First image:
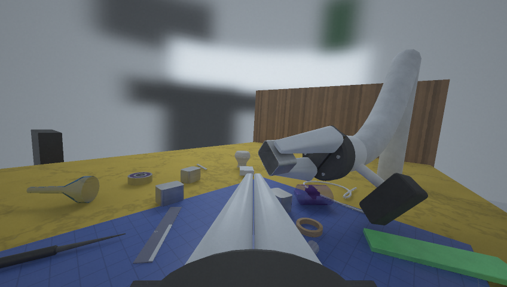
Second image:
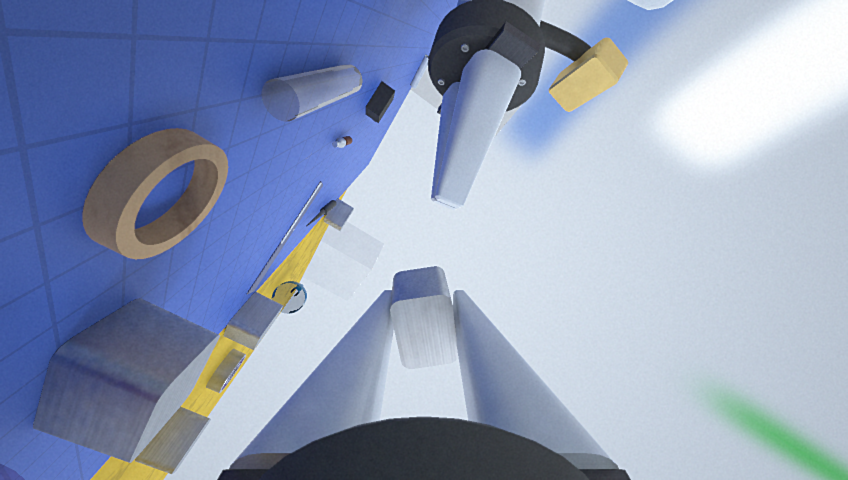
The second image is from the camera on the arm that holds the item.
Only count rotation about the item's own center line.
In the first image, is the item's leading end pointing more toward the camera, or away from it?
Toward

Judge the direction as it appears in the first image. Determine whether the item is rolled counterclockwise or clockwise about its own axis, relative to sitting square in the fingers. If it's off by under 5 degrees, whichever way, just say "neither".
Clockwise

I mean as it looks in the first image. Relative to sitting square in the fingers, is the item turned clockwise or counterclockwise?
Clockwise

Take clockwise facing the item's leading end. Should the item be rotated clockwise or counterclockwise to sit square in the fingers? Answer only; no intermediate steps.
Counterclockwise

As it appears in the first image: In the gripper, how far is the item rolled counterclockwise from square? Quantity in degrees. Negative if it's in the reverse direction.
-8
